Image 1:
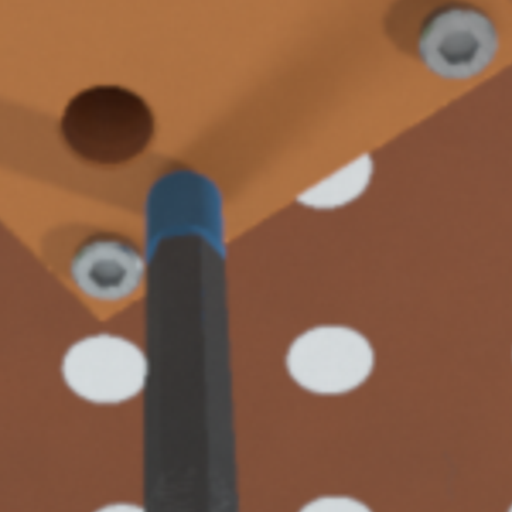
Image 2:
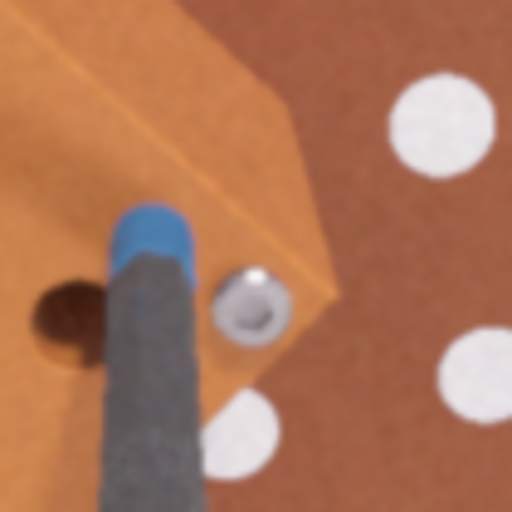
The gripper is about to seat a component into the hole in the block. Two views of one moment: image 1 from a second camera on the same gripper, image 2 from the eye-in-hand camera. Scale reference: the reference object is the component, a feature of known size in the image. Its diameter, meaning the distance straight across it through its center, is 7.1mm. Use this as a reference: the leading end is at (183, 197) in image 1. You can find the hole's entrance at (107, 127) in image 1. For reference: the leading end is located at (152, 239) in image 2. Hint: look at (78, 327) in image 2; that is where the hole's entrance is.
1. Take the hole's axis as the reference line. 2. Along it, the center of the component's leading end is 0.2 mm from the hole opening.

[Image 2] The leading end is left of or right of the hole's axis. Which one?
Right
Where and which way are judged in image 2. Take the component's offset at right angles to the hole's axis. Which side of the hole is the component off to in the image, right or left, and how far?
Right, 6.6 mm
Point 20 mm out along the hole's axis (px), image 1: (95, 251)
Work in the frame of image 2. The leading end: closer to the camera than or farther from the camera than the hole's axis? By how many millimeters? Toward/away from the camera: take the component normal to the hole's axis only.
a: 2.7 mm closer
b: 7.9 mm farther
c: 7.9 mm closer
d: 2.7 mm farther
c
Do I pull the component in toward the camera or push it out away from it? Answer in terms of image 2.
Push it out away from the camera, 7.9 mm.
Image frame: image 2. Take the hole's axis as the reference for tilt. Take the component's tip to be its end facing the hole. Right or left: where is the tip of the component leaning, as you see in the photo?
right
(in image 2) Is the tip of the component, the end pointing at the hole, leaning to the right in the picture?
Yes
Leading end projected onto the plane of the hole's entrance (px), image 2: (152, 238)
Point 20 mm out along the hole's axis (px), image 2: (77, 435)
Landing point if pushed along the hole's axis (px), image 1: (183, 196)
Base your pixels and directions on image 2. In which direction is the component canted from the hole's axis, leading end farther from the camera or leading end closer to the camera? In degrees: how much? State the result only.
Farther, 1 degree
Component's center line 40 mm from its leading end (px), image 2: (152, 453)
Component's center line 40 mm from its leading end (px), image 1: (189, 477)
